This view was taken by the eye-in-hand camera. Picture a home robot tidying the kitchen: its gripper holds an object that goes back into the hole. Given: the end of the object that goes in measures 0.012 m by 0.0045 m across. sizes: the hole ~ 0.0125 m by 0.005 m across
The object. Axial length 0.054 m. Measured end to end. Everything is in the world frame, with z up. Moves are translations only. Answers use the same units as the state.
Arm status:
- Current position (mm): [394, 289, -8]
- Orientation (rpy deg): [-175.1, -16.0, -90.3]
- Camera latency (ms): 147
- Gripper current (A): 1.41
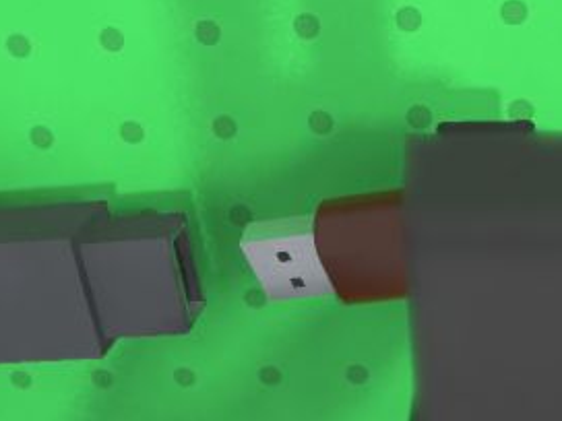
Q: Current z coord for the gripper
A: -8
